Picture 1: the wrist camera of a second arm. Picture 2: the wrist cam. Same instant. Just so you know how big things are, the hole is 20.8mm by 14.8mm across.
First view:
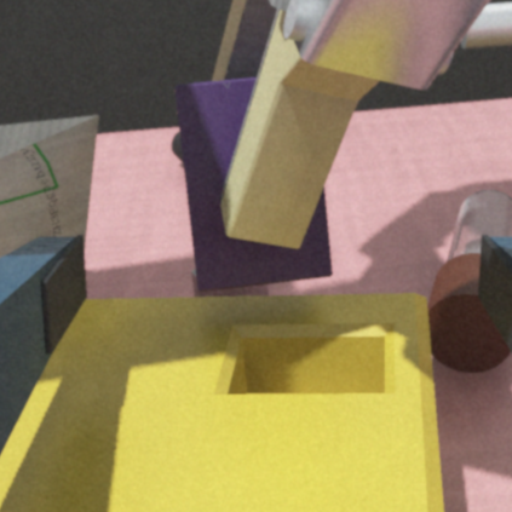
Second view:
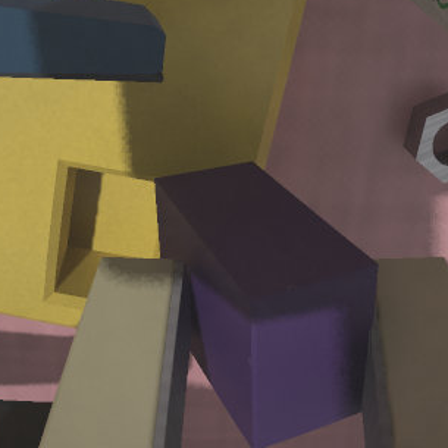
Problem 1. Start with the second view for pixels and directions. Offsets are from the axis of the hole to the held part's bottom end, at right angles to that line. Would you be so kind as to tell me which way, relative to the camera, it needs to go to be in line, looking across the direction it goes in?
Away from the camera
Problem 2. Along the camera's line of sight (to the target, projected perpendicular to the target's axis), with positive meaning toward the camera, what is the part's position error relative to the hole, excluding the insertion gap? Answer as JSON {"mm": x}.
{"mm": 5.8}
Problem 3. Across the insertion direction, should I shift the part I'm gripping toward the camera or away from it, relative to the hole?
I should shift it away from the camera.
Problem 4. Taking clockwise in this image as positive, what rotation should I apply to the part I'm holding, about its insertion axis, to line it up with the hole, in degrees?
+13.4°
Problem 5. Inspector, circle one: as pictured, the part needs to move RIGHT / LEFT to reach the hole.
Left
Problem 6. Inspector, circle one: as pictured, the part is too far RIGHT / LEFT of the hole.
Right
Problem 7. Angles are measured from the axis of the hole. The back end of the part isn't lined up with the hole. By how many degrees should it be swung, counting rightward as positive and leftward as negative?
-18.0°
